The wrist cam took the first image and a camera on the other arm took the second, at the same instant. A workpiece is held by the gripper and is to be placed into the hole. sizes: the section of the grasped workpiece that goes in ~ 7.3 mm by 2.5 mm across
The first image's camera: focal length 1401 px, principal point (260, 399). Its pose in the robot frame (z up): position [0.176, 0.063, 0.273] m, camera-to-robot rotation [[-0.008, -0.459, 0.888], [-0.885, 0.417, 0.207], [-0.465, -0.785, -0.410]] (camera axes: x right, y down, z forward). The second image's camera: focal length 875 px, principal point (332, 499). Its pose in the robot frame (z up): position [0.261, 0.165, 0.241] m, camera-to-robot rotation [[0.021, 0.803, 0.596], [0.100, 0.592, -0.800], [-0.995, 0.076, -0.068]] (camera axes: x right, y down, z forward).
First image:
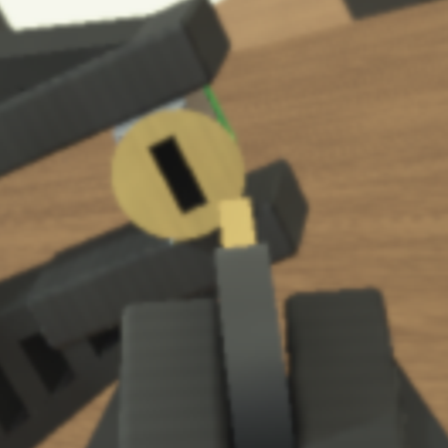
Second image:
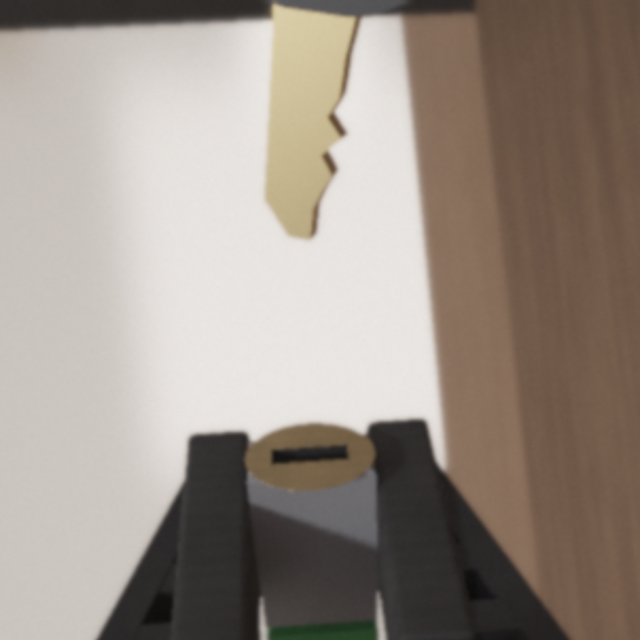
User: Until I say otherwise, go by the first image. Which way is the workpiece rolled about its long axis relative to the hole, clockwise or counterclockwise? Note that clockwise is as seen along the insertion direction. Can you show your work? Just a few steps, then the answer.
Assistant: Across its leading end, its midline runs from (221, 225) to (250, 221)
Matched to the hole, that would run from (223, 229) to (249, 217)
So it's rolled about 20° clockwise
=> Clockwise
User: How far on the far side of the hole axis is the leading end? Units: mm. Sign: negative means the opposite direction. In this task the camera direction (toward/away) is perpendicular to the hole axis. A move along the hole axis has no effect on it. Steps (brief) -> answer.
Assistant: The first image: leading end at (236, 223), hole at (178, 175)
The second image: leading end at (302, 235), hole at (309, 454)
Let g be the gap along the axis, d the offset away from the first image's camera, and s the offset to the right in the first image
s ≈ 5.5 mm
In the first image it looks 3.6 mm out along the axis: 0.28 g + 0.96 d - 0.07 s = 3.6
In the second image it looks 20.7 mm out along the axis: 0.85 g - 0.24 d + 0.46 s = 20.7
Solving: g = 20.8 mm, d = -1.9 mm
=> -1.9
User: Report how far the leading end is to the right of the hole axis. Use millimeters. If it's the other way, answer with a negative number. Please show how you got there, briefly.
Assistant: Leading end at (236, 223), hole at (178, 175)
Gap along the axis ≈ 20.8 mm
Pushed straight in, it lands at (233, 158)
Its miss has a component of 54.8 px right
Scale that way ≈ 10.03 px/mm
Offset = 54.8 / 10.03 = 5.5 mm
=> 5.5
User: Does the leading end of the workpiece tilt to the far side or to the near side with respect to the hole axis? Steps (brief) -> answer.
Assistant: Leading end at (236, 223)
30 mm back along its center line: (260, 417)
If it were straight, that would be at (242, 364)
The difference has a component of 54.8 px to the far side
At about 13.44 px/mm, that's 54.8 / 13.44 = 4.1 mm
Its rear end leans asin(4.1 / 30) = 8° that way, so its leading end points to the near side
=> Near side
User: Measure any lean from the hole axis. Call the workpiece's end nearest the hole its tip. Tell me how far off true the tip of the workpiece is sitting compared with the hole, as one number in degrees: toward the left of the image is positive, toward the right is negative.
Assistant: 3°
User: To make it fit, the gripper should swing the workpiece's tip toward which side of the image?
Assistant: Right
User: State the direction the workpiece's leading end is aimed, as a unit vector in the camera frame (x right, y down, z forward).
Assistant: [-0.07, -0.55, 0.83]
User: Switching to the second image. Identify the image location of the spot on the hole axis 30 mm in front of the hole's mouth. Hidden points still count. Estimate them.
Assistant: (288, 148)
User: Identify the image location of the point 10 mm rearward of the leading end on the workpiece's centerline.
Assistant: (311, 123)
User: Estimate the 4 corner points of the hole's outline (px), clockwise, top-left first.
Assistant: (271, 449), (347, 444), (349, 459), (271, 465)
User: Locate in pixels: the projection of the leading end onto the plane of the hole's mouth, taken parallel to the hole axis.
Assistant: (315, 426)
